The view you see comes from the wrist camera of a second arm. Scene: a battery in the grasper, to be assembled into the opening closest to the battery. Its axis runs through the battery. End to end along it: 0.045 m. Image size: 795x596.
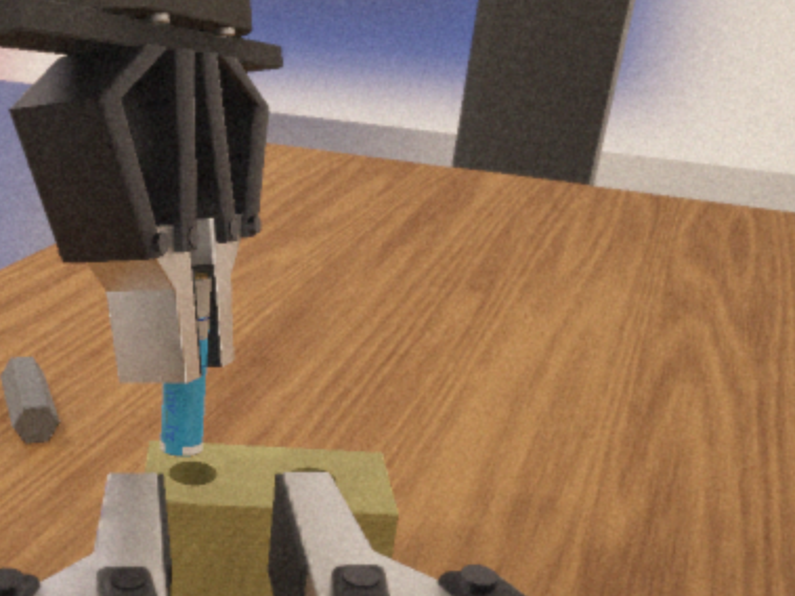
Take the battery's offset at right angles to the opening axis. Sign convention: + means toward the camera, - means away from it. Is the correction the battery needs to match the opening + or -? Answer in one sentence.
The correction is -.

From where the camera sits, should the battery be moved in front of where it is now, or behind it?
behind

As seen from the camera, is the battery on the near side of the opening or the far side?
near

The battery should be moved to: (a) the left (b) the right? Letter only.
b

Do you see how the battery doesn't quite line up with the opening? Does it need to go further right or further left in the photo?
It needs to go further right.

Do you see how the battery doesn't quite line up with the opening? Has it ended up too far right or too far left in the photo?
It's ended up too far left.

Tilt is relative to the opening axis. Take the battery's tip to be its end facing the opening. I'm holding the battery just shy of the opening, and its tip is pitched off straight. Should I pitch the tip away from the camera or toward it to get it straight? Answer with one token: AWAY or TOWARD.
AWAY

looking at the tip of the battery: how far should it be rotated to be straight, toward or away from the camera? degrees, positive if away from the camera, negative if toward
+10.2°

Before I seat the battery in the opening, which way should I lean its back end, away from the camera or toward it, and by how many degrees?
Toward the camera, by 10.2 degrees.
